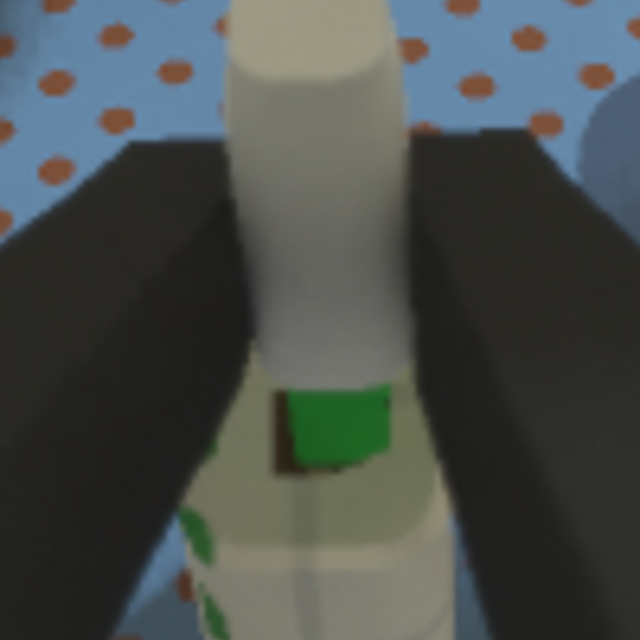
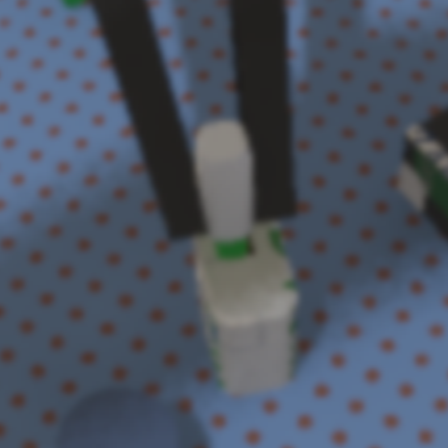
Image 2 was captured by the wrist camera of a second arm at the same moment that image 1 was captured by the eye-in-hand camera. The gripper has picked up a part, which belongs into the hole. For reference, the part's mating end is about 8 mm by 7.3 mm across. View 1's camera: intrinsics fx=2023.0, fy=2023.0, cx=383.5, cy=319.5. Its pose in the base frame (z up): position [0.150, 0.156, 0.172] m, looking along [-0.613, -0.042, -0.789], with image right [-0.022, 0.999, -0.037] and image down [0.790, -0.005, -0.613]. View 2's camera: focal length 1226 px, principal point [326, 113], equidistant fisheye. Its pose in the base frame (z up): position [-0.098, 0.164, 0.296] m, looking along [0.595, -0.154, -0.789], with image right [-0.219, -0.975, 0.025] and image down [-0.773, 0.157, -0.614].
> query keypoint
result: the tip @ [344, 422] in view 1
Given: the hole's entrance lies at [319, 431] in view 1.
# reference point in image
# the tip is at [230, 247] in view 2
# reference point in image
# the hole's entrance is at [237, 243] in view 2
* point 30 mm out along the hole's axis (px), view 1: [291, 177]
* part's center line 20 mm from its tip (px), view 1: [329, 261]
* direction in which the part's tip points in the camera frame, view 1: [0.04, 0.61, 0.79]
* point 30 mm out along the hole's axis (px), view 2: [232, 173]
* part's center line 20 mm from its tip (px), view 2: [226, 201]
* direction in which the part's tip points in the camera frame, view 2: [-0.03, 0.61, 0.79]
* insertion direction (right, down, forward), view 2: [-0.03, 0.61, 0.79]
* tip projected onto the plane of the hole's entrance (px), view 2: [230, 247]
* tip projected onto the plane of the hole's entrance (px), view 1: [344, 424]
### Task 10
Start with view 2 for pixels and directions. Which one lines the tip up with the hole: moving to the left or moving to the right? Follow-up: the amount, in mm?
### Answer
1.8 mm right
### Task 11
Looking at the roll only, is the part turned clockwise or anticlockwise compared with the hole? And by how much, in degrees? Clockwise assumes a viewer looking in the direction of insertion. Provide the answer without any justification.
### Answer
0°
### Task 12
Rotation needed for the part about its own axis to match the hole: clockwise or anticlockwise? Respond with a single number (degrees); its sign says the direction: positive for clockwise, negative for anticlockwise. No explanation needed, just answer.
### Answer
0
